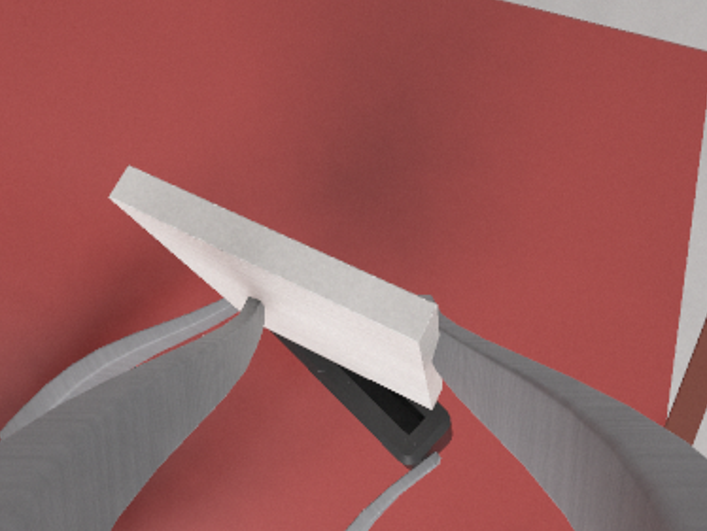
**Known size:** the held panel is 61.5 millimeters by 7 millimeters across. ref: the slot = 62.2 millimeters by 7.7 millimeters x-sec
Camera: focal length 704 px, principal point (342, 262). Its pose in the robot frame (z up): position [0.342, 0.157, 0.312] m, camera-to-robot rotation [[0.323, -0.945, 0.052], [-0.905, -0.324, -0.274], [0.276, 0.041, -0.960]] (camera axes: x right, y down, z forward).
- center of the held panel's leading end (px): (342, 352)
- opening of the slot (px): (346, 358)
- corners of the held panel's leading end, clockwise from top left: (260, 300), (442, 388), (432, 410), (249, 319)
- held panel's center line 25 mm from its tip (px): (329, 335)
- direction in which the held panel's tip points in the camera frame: [0.14, 0.31, 0.94]
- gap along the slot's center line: 18 mm
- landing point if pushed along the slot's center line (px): (351, 364)
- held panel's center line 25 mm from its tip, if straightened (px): (327, 332)
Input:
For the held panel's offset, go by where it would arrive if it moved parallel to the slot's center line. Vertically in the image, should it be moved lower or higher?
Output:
Higher
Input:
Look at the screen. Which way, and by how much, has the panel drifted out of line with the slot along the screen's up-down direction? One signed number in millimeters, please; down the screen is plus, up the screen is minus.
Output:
+2 mm
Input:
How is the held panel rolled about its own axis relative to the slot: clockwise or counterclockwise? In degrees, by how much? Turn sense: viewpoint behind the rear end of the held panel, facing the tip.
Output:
counterclockwise, 18°
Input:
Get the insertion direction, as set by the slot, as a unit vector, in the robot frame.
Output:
[-0.22, -0.51, -0.83]
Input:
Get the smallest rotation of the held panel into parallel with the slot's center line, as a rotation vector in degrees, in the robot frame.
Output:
[-2, 1, 0]
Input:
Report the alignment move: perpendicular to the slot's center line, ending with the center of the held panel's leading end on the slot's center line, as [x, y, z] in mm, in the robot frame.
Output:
[1.5, 1.7, -1.4]
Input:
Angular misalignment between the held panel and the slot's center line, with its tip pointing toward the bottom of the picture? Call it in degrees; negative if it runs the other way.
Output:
-2
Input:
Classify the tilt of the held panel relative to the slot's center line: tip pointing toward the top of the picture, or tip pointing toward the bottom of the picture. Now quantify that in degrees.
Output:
up, 2°
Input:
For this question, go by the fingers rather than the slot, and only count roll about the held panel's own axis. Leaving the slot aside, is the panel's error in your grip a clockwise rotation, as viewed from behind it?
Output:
Yes
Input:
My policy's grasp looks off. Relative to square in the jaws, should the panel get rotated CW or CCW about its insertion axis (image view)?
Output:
CCW
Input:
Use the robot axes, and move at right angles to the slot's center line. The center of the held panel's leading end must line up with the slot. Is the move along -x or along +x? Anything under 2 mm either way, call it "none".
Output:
none
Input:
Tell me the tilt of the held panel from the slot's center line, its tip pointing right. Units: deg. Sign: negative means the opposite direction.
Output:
-1
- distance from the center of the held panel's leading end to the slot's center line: 3 mm
